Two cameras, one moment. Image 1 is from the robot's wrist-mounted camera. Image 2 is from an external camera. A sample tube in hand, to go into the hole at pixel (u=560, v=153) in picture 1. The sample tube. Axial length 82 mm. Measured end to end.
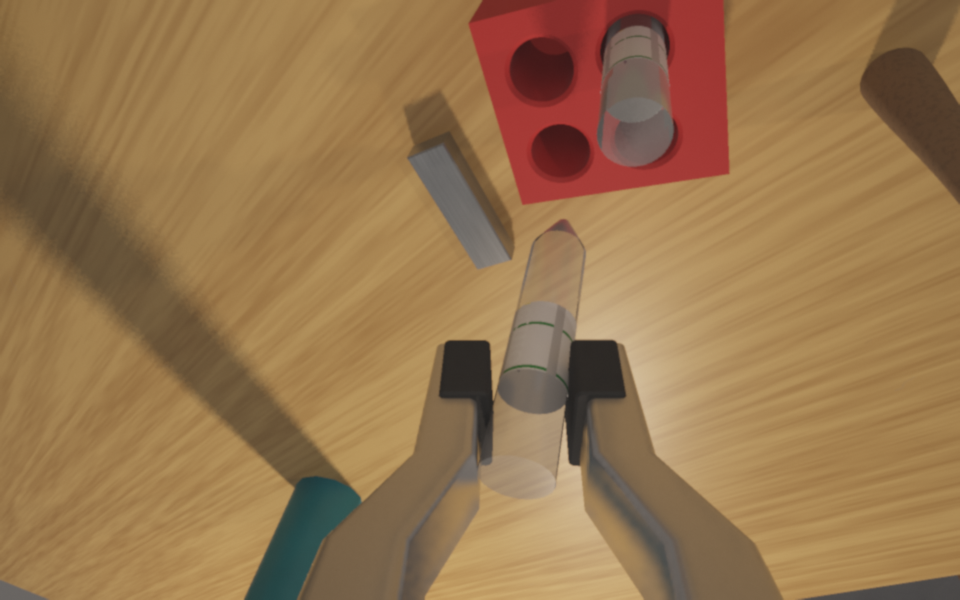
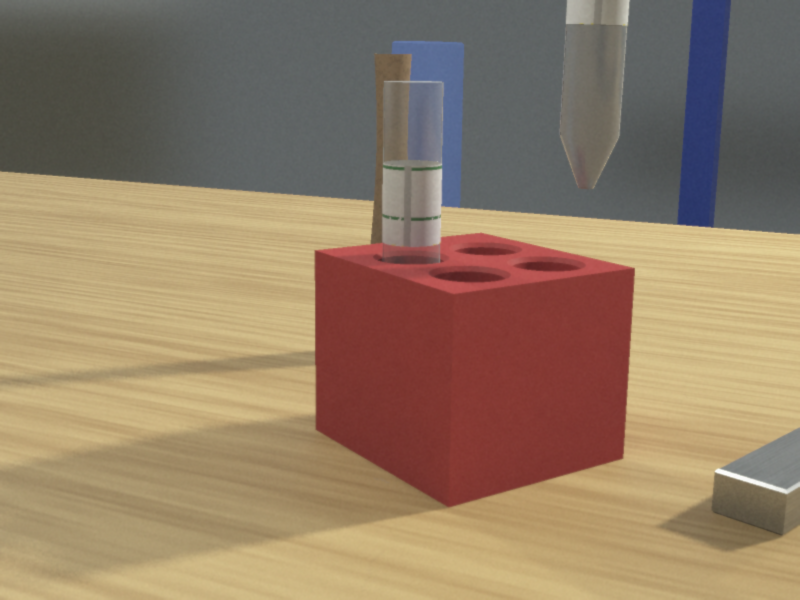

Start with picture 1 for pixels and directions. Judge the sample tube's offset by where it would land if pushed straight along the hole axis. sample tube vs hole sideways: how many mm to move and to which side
4 mm, left

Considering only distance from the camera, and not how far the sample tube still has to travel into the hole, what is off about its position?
It is too far from the camera
